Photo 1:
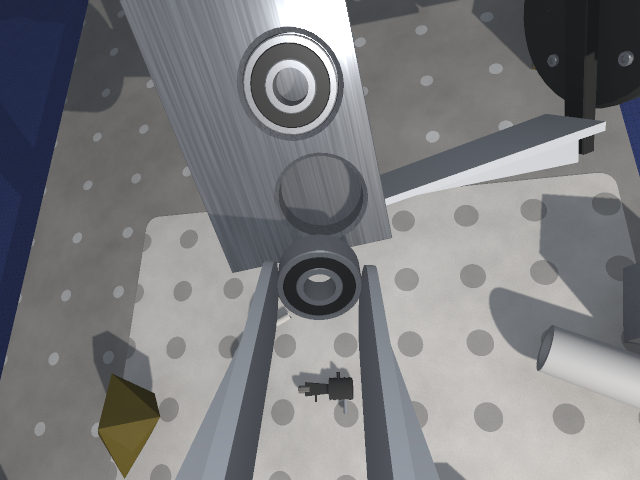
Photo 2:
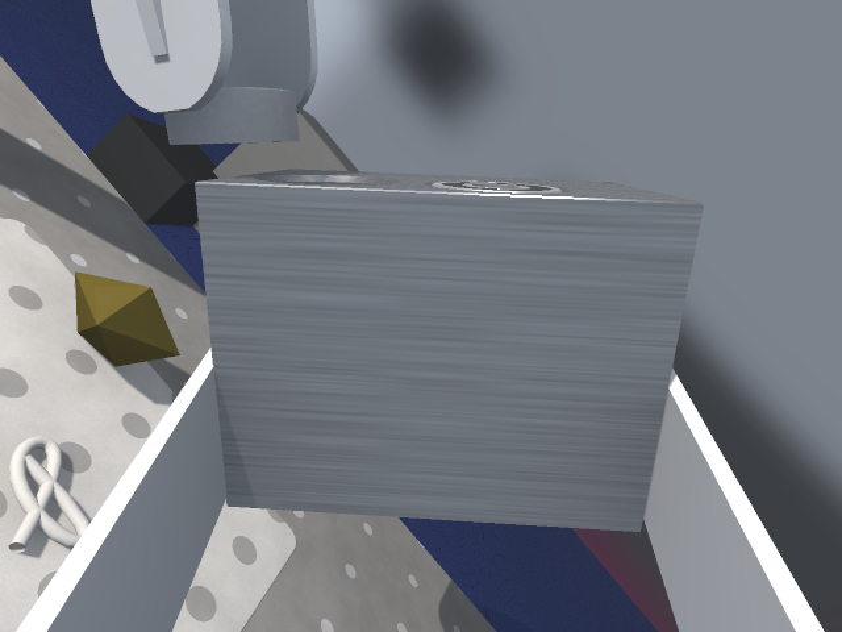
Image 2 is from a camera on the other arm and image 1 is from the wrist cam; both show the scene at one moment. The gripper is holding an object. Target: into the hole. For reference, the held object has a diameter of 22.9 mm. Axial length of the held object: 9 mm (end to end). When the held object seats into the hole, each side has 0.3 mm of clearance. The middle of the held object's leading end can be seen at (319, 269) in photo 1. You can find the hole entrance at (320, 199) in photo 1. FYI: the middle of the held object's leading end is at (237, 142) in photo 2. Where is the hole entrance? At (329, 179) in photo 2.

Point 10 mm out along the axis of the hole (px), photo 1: (320, 213)
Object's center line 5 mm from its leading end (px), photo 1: (319, 279)
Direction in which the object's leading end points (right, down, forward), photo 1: [-0.03, -0.51, 0.86]
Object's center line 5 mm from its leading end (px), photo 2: (233, 114)
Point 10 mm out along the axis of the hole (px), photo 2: (328, 119)
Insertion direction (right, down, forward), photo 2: [-0.04, 0.95, 0.32]
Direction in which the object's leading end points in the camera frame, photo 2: [0.03, 0.94, 0.33]
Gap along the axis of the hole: 6 mm
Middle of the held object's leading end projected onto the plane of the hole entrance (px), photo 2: (239, 173)
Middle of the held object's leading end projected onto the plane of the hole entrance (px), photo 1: (319, 260)
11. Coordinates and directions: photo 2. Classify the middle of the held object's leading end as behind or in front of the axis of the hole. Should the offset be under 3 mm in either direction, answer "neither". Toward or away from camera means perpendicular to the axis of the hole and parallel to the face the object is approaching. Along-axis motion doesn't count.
Behind
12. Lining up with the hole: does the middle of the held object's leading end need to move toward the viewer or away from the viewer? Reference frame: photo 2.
Toward
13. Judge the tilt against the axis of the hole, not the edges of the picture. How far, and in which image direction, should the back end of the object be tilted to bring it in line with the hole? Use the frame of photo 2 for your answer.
4° to the right
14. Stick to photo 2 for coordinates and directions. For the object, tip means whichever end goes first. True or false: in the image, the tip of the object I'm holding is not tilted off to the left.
True
